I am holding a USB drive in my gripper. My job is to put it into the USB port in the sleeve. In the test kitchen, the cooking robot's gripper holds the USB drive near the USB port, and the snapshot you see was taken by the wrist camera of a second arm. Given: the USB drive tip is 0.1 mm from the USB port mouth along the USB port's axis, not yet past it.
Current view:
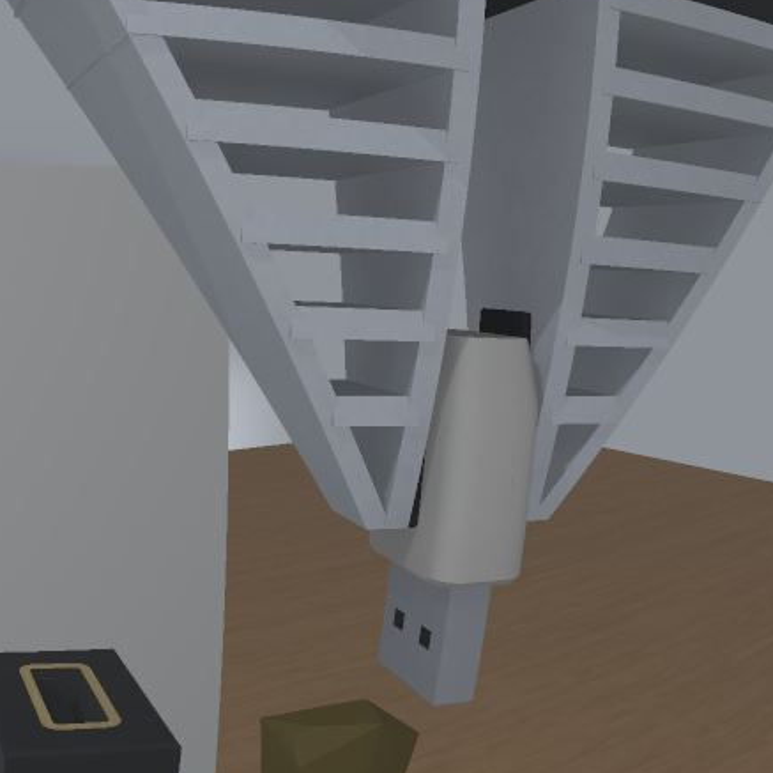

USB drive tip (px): (423, 681)
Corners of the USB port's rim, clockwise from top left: (28, 668), (79, 667), (110, 722), (53, 725)
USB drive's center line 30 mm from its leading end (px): (459, 370)
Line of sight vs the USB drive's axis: 68°
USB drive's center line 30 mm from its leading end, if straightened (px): (459, 370)
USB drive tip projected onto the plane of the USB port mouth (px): (422, 683)
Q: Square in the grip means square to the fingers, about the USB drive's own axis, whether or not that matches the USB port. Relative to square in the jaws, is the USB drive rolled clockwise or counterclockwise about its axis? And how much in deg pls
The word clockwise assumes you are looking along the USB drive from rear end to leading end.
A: 0°
